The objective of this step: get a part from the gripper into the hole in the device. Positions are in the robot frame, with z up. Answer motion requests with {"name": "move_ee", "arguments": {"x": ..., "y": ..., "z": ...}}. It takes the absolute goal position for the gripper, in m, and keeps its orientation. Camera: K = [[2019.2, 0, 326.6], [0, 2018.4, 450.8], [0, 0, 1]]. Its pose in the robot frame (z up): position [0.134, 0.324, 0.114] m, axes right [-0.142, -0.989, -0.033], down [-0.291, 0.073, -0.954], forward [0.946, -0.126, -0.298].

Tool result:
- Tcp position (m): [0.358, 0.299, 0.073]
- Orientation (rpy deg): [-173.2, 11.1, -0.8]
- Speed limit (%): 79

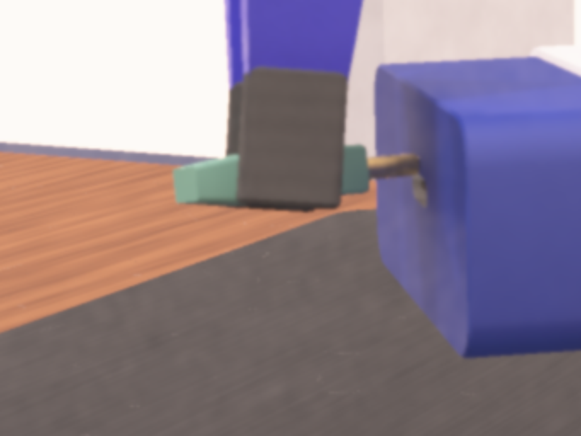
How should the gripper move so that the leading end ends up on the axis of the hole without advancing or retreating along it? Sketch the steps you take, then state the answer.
Now at [0.358, 0.299, 0.073]
Move by [-0.002, 0.000, -0.002]
x: 0.358 - 0.002 = 0.356
y: 0.299 + 0.000 = 0.299
z: 0.073 - 0.002 = 0.071
Answer: {"name": "move_ee", "arguments": {"x": 0.356, "y": 0.299, "z": 0.071}}
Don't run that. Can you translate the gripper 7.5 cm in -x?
{"name": "move_ee", "arguments": {"x": 0.283, "y": 0.299, "z": 0.073}}
